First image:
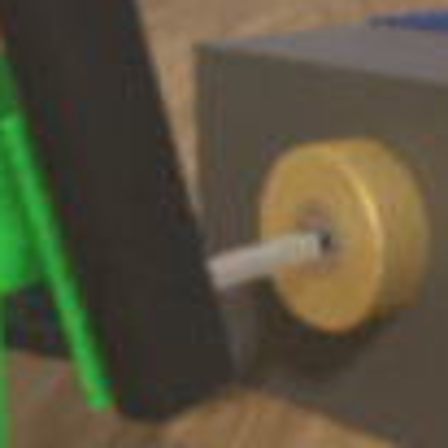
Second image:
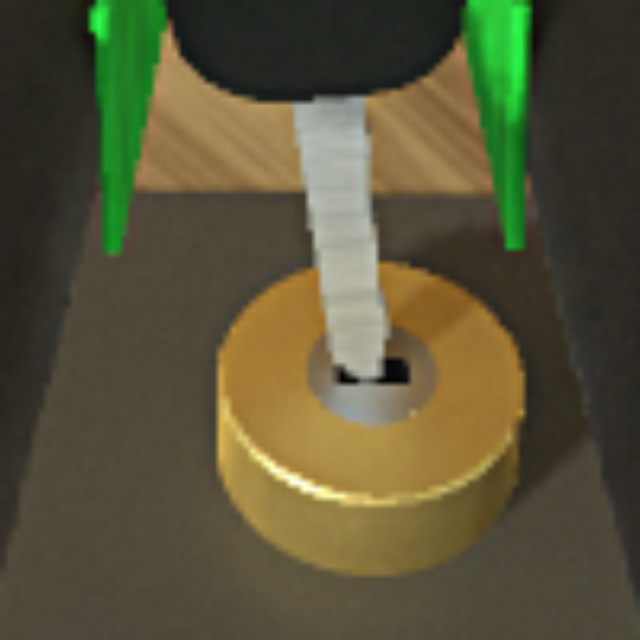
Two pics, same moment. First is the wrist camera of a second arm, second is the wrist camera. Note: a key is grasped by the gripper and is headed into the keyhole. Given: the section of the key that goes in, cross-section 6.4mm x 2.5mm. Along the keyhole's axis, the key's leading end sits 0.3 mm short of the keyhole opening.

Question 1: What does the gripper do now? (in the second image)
Tilt the key's tail end 8.3° right, pivoting on its tip. Then push it straight in.

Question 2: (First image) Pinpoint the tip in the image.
[315, 240]

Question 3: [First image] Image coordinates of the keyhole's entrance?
[316, 239]

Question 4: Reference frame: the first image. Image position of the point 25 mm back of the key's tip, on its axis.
[199, 277]

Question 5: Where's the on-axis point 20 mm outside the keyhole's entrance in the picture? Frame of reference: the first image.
[212, 262]

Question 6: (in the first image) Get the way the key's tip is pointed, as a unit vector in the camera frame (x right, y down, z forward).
[0.64, -0.21, 0.74]

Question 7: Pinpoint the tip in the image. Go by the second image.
[370, 369]

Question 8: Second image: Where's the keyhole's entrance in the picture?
[371, 371]

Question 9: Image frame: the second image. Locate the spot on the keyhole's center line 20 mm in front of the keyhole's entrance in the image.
[381, 213]

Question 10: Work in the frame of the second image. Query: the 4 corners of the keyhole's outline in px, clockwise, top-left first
[334, 358], [407, 359], [409, 384], [335, 383]

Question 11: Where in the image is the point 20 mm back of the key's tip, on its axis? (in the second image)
[347, 209]

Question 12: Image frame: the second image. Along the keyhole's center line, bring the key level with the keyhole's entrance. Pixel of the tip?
[369, 371]

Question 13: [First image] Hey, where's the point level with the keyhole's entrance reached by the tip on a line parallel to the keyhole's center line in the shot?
[317, 240]
